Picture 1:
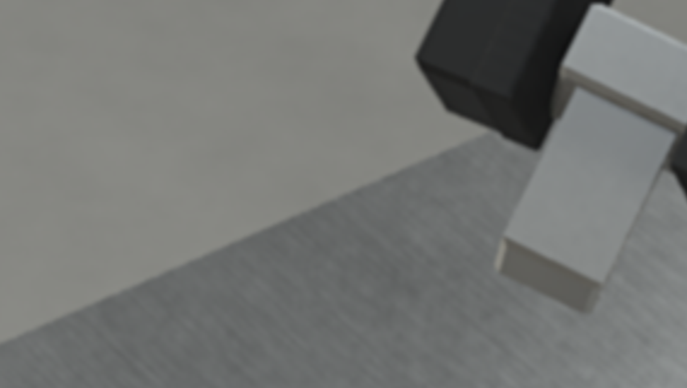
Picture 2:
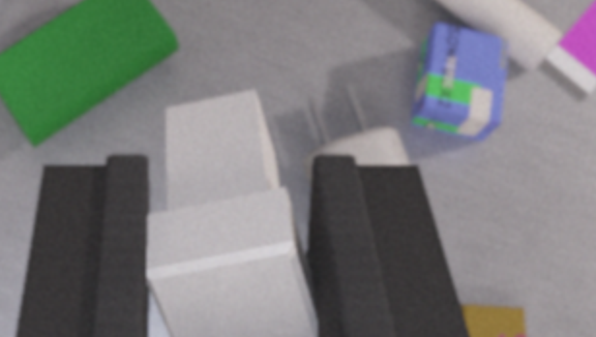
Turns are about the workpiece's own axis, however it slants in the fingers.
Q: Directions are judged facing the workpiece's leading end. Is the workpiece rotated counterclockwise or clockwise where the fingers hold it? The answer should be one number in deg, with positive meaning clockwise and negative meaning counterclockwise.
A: 15

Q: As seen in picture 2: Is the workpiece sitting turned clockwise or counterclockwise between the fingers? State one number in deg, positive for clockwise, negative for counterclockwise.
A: -15

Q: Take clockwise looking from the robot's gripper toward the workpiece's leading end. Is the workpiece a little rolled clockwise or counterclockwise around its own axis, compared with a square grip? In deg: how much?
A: counterclockwise, 15°

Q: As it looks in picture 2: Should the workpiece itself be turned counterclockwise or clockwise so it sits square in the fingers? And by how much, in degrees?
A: clockwise, 15°
